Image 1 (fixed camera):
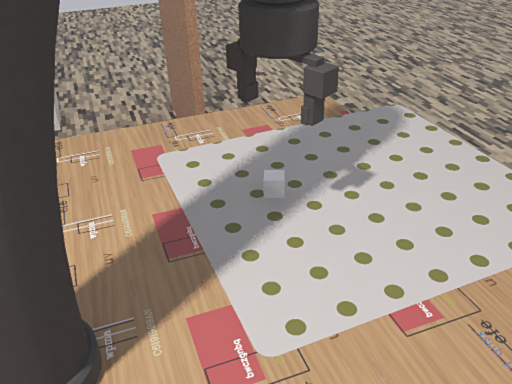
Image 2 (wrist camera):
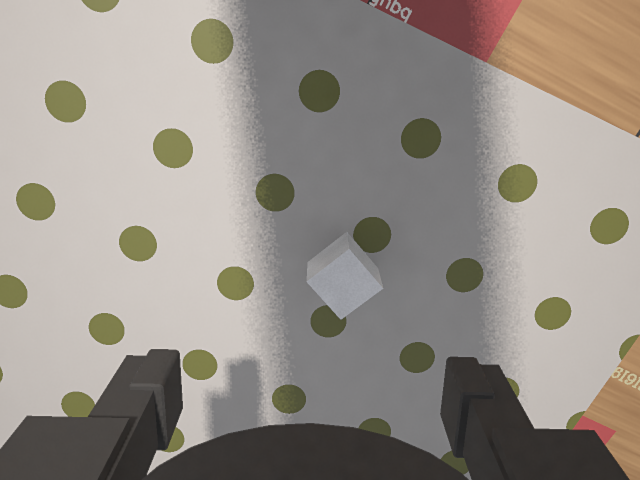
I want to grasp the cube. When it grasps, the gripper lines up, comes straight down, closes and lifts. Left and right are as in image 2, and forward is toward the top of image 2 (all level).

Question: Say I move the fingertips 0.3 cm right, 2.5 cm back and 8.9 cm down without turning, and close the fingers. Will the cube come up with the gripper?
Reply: No.
